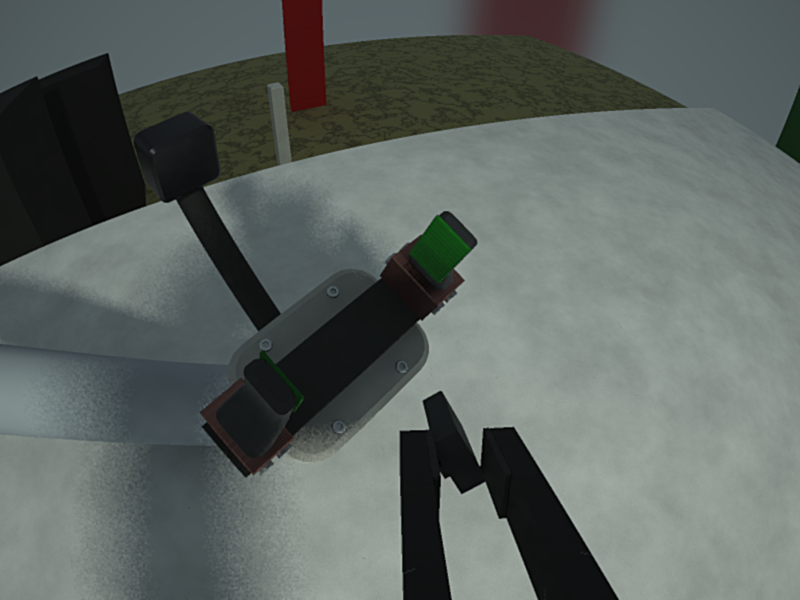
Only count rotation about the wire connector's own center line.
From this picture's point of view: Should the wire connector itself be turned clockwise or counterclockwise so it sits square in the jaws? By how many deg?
29.6 degrees clockwise
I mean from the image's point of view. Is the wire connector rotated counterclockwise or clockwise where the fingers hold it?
Counterclockwise
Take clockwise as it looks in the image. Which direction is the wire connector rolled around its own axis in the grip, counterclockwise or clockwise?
Counterclockwise
